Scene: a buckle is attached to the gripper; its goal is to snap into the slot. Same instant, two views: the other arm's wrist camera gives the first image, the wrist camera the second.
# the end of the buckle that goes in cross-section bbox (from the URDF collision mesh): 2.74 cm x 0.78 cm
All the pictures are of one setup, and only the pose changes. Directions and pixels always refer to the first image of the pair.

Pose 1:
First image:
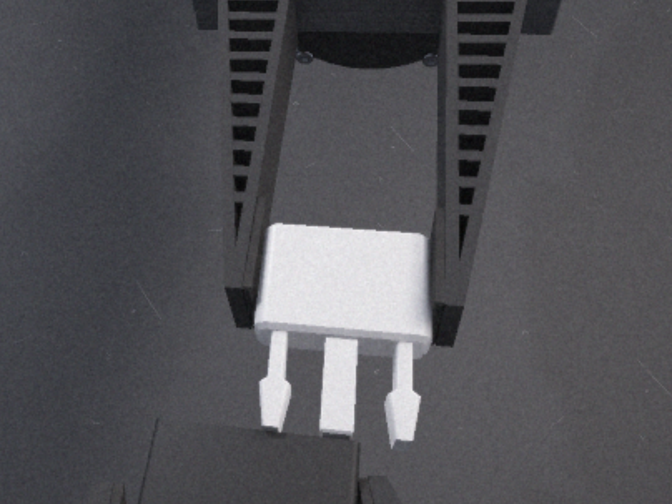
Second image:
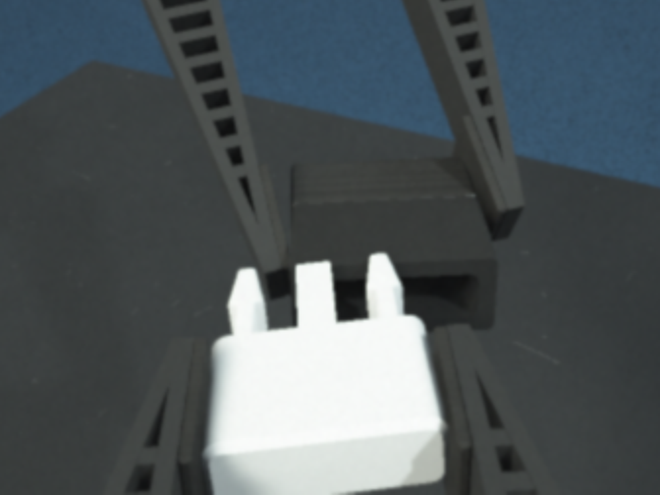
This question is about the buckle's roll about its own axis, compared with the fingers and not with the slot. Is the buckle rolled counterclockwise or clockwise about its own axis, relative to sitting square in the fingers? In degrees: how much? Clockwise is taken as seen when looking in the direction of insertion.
4 degrees counterclockwise

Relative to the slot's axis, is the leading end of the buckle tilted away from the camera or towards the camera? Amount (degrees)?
4 degrees away
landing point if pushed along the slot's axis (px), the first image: [335, 443]
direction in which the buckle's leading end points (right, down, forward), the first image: [-0.12, 0.86, -0.50]

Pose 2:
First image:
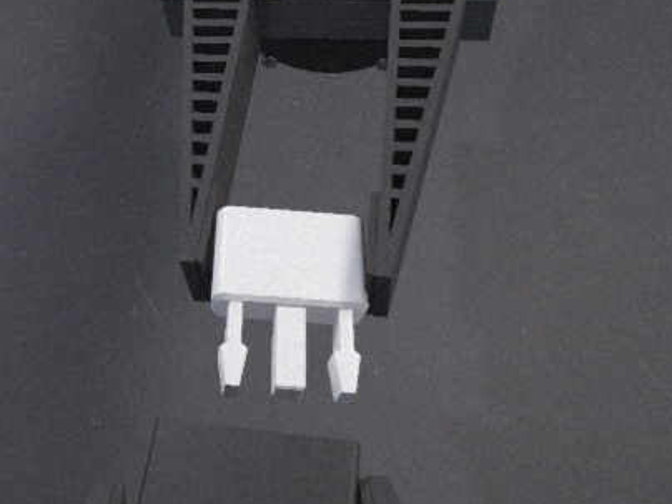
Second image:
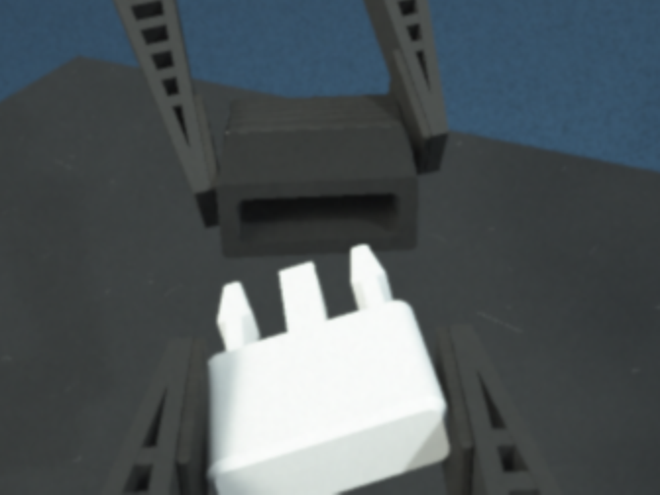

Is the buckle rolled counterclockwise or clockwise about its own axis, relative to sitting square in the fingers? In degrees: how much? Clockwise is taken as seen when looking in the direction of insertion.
12 degrees counterclockwise

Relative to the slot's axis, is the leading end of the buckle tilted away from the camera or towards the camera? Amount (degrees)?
3 degrees away
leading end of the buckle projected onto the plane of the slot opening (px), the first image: [280, 454]
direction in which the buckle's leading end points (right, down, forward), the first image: [-0.04, 0.85, -0.52]

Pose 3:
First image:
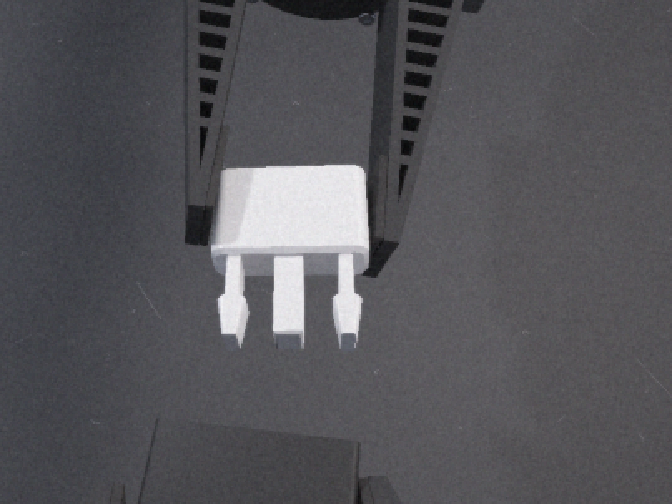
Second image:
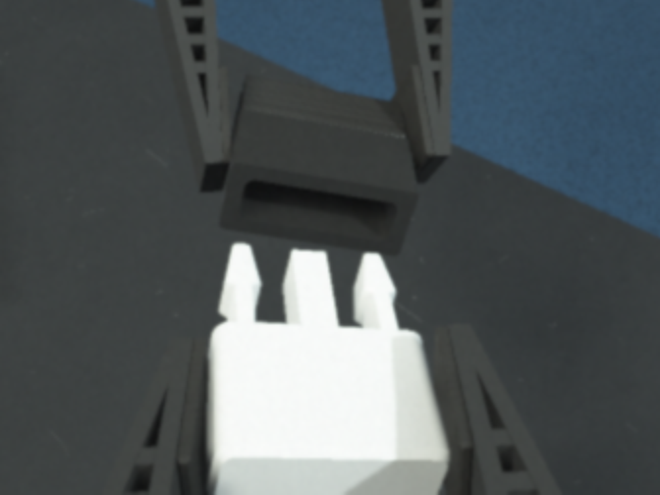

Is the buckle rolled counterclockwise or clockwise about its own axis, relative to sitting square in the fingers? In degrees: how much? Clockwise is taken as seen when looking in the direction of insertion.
13 degrees clockwise

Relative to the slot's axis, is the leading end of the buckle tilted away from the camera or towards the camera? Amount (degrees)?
1 degree towards
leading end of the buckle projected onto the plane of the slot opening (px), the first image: [276, 440]
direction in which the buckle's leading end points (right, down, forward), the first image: [-0.05, 0.82, -0.57]

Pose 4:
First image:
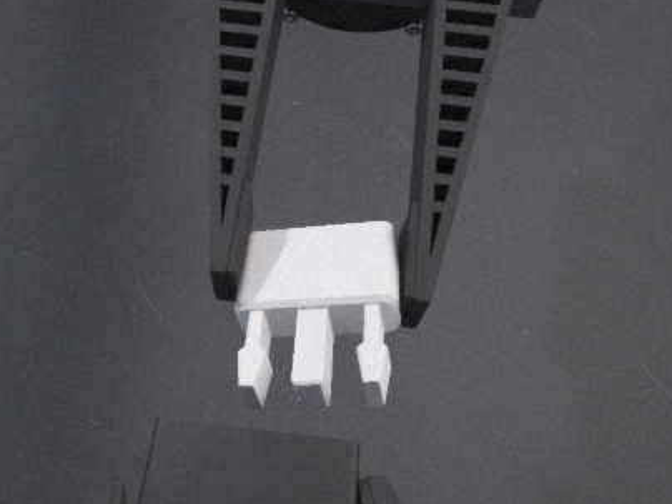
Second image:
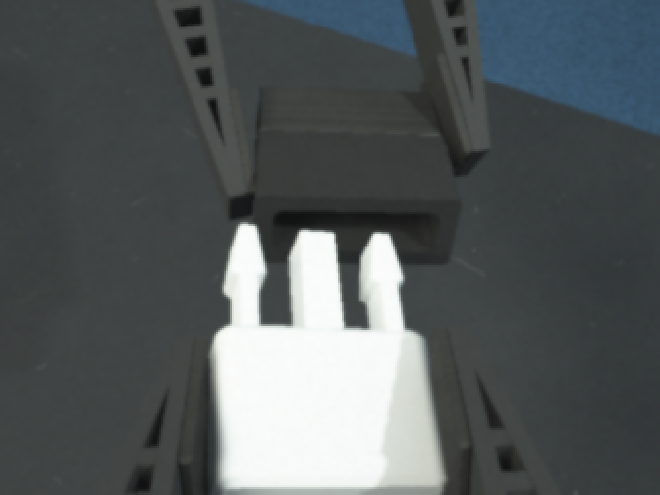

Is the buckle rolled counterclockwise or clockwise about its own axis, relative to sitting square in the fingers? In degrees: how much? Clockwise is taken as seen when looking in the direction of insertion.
15 degrees clockwise

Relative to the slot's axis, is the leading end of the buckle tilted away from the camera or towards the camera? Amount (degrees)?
13 degrees towards
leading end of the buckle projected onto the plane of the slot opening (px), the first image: [306, 440]
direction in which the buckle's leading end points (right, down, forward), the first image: [-0.13, 0.68, -0.73]
